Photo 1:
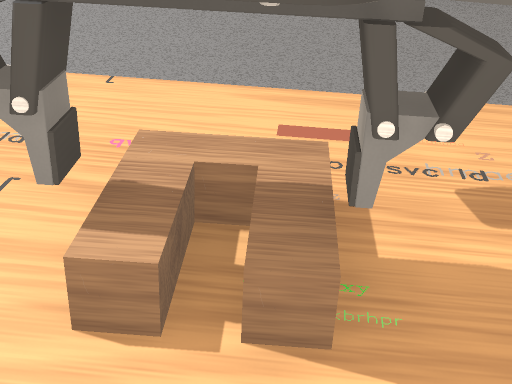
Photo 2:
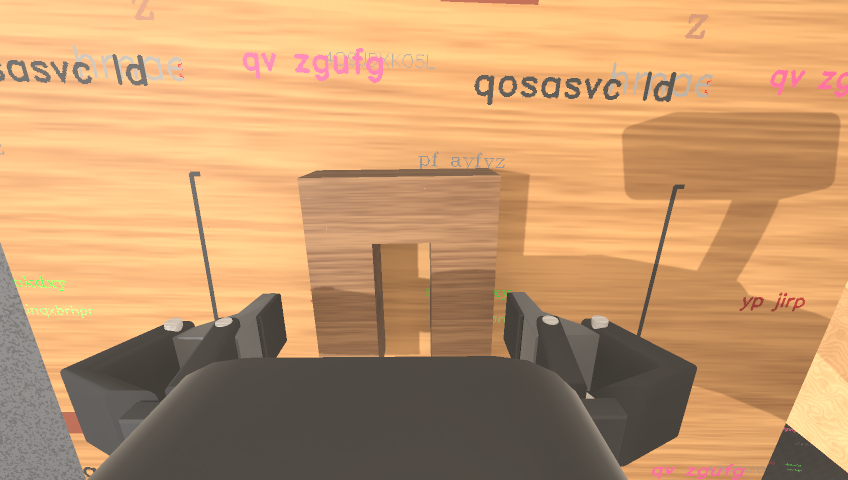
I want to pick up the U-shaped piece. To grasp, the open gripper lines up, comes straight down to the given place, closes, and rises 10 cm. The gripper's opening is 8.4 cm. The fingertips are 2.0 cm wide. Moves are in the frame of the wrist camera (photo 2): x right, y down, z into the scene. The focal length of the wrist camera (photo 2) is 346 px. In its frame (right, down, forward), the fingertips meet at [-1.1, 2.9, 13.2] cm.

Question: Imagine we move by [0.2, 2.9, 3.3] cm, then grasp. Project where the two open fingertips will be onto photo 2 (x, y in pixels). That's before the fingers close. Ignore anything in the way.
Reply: [315, 362] and [492, 361]

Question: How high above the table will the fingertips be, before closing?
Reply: 0.9 cm

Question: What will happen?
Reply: It's held firmly, and lifts cleanly.

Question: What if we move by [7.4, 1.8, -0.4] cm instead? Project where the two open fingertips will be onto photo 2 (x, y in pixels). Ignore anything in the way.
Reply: [479, 368] and [706, 367]

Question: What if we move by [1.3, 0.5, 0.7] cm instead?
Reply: [323, 326] and [533, 324]

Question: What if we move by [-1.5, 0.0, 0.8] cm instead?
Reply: [255, 312] and [463, 311]

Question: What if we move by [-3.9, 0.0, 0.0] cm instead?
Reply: [180, 317] and [401, 316]

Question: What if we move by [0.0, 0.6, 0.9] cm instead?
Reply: [292, 328] and [500, 326]
